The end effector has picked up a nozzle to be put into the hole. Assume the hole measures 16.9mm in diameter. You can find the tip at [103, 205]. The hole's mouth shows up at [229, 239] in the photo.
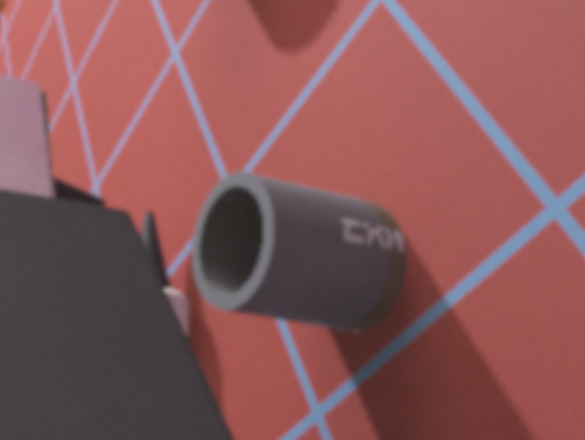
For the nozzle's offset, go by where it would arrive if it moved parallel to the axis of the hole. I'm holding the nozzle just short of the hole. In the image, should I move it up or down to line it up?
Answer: down

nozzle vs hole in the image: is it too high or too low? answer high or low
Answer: high

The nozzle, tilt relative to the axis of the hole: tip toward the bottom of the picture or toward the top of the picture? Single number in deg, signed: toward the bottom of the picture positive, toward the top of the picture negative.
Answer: 0

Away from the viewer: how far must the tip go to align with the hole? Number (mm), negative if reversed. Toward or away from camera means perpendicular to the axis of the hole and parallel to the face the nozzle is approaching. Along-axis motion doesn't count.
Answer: -1

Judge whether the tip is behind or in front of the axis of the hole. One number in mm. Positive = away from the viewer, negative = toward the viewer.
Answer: 1
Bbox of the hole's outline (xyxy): [199, 185, 264, 295]
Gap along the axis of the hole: 21 mm
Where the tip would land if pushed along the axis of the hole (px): [228, 231]
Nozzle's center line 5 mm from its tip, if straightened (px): [72, 199]
